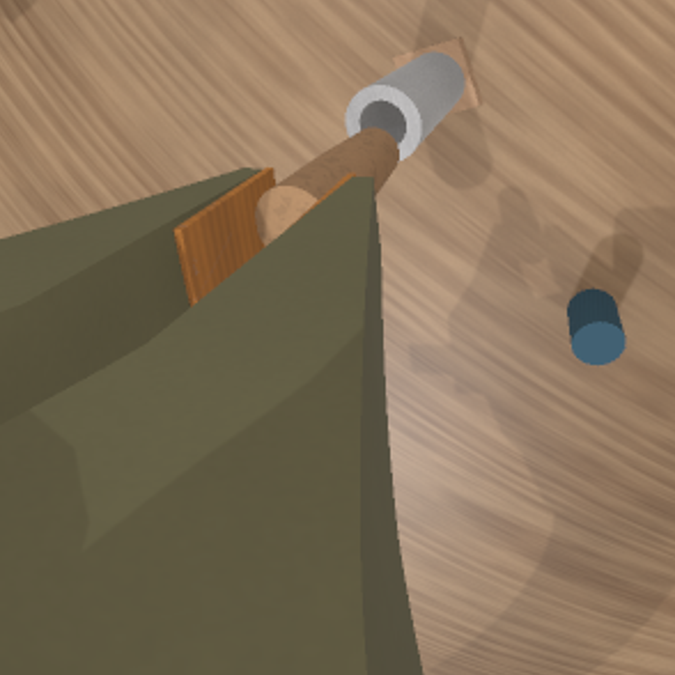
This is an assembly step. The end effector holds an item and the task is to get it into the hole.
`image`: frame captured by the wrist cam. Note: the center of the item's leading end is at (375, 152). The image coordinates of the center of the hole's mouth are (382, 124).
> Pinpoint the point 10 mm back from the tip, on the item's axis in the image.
(357, 168)
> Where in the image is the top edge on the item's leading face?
(373, 127)
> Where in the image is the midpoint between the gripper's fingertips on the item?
(314, 206)
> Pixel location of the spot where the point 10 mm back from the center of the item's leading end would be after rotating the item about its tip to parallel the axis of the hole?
(357, 168)
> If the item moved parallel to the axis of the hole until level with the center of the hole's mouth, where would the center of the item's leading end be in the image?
(423, 107)
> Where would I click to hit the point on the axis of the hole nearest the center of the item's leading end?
(325, 172)
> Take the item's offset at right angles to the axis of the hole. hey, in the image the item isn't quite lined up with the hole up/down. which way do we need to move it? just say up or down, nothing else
down
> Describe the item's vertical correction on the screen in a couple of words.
Move it down
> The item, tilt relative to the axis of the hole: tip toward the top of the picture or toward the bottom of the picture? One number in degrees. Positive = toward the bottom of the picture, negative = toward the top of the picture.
0.0
